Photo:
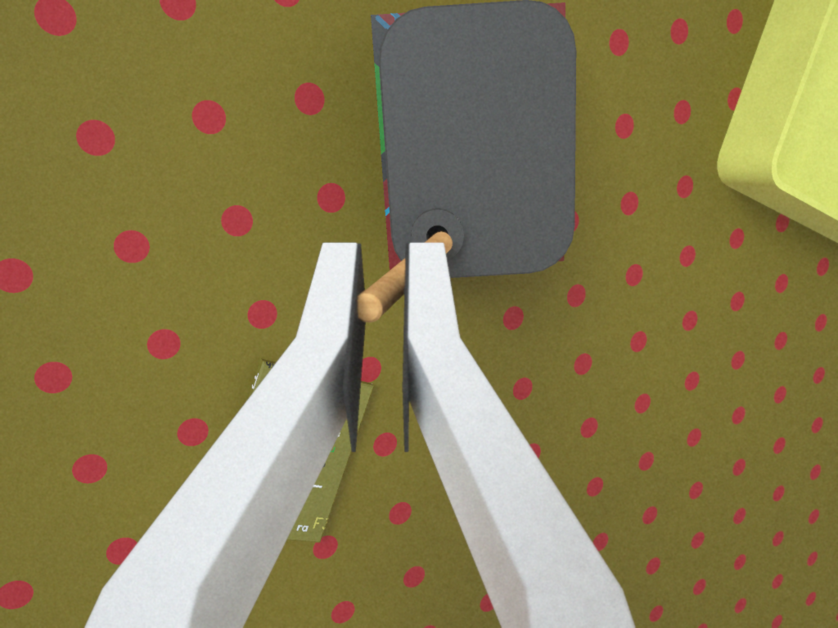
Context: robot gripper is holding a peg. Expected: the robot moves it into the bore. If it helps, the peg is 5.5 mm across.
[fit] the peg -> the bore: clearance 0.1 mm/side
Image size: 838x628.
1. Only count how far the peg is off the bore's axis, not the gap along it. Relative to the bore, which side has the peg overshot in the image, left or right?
Right
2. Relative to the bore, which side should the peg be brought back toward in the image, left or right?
Left
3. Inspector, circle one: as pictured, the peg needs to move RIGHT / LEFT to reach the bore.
Left
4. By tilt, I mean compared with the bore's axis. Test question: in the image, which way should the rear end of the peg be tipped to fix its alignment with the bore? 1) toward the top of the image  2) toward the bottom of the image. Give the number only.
1
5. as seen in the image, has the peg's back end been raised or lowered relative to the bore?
it's been lowered.
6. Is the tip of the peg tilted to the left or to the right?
The tip is tilted to the right.
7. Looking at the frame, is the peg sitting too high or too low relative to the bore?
Too low
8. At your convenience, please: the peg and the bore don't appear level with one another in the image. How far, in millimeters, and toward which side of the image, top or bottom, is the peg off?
Toward the bottom, 0.7 mm
